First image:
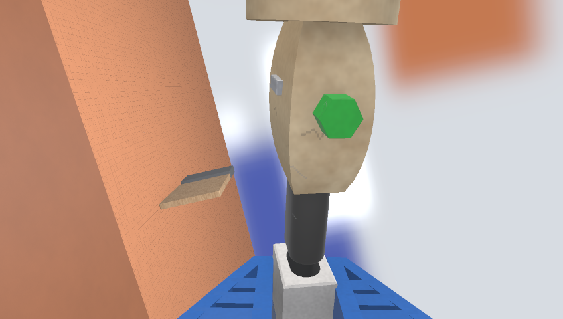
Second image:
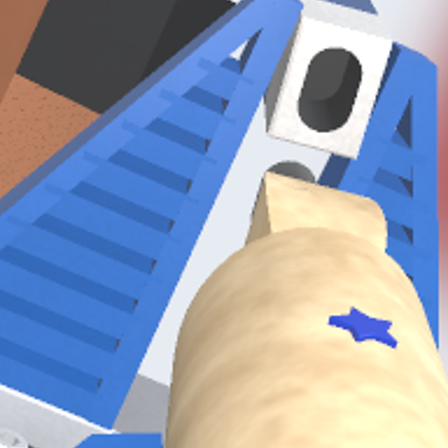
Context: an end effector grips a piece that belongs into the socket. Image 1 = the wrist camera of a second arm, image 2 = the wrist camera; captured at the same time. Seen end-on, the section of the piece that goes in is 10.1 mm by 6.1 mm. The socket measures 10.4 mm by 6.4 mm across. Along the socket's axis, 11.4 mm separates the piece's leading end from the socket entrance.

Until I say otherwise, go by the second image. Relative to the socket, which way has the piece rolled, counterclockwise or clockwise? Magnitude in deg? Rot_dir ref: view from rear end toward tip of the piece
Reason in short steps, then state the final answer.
Across its tip, its midline runs from [257, 196] to [308, 209]
Matched to the socket, that would run from [257, 196] to [308, 209]
So it's rolled about 0°
=> 0°

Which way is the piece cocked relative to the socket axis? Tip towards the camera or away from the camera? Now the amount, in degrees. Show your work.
If it were straight, the piece would be seen about 21° from end-on
It's seen about 20° from end-on
Its rear end leans 21 - 20 = 1° towards the camera, so its tip points away from the camera
=> 1° away

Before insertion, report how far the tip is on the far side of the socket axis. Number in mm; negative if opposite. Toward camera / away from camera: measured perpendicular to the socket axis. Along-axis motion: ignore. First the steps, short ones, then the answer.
The second image: tip at [283, 202], socket at [329, 90]
The first image: tip at [303, 247], socket at [302, 261]
Let g be the gap along the axis, d the offset away from the second image's camera, and s the offset to the right in the second image
s ≈ -7.4 mm
In the second image it looks 10.5 mm out along the axis: 0.27 g + 0.96 d + 0.09 s = 10.5
In the first image it looks 2.3 mm out along the axis: 0.8 g - 0.45 d + 0.4 s = 2.3
Solving: g = 11.3 mm, d = 8.4 mm
=> 8.4

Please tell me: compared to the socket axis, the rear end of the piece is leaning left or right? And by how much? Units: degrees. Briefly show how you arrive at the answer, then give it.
Tip at [283, 202]
30 mm back along its center line: [296, 324]
If it were straight, that would be at [296, 326]
The difference has a component of 0.6 px right
At about 11.75 px/mm, that's 0.6 / 11.75 = 0.1 mm
Its rear end leans asin(0.1 / 30) = 0° that way
=> 0°
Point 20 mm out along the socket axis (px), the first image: [308, 176]
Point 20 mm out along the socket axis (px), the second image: [344, 142]
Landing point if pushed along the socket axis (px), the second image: [279, 168]
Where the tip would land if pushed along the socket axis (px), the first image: [299, 298]
